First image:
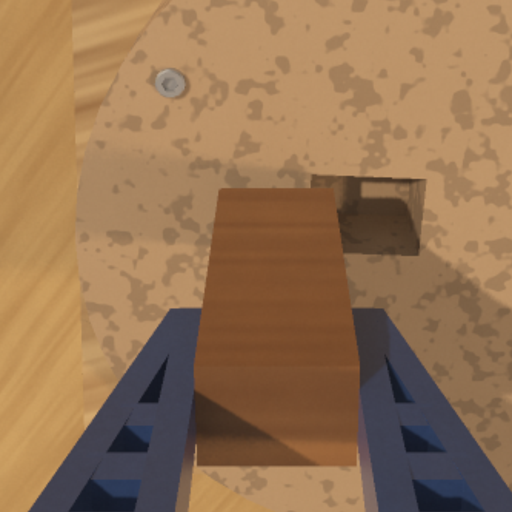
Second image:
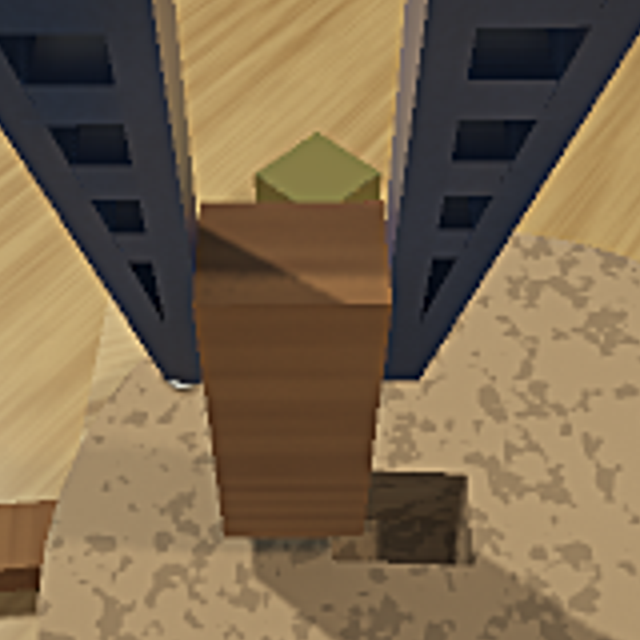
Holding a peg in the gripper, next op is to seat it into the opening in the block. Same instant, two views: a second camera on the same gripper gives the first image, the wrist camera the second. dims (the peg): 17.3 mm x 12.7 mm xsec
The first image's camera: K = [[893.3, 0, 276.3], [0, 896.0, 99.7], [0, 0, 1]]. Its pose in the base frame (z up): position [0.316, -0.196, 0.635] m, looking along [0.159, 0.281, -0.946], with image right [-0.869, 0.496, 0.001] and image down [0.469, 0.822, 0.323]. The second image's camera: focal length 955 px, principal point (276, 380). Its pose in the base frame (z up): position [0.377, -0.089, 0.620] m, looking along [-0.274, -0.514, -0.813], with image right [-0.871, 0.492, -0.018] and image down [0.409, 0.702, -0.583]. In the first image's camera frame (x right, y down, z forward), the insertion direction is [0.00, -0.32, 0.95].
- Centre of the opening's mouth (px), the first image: (365, 216)
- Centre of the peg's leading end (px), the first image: (276, 226)
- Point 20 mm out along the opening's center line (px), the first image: (379, 280)
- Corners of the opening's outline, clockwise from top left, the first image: (311, 174), (426, 179), (418, 256), (306, 251)
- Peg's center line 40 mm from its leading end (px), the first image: (276, 390)
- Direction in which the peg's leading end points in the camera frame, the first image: [0.00, -0.32, 0.95]
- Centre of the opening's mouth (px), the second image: (401, 516)
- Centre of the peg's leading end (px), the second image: (292, 492)
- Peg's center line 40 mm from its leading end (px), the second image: (292, 284)
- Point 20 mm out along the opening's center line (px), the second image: (416, 434)
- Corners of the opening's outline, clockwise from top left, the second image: (332, 469), (466, 473), (474, 566), (331, 560)
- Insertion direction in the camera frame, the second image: [0.02, 0.58, 0.81]
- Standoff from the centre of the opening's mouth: 5 mm
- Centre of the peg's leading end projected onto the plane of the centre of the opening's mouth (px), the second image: (293, 511)
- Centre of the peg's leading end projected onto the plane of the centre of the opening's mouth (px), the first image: (276, 211)
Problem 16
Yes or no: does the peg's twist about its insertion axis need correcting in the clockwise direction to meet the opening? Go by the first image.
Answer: Yes
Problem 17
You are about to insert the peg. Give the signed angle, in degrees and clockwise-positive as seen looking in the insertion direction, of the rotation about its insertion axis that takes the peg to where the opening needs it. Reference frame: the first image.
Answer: +3°
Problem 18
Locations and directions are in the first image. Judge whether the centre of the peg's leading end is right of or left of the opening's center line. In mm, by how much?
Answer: Left, 14 mm
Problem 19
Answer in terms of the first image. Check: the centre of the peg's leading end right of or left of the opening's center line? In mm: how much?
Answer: Left, 14 mm
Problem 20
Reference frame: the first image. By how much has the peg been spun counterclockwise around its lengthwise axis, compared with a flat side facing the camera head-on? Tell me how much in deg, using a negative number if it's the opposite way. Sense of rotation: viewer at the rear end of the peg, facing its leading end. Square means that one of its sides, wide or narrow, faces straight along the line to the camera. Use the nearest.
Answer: 0
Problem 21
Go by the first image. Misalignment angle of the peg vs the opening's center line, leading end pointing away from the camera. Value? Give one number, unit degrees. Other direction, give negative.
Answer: 0
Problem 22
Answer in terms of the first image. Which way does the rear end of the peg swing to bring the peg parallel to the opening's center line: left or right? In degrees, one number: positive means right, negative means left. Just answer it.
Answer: 0
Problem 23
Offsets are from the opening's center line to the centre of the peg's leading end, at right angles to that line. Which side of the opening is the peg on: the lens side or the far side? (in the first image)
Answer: the lens side
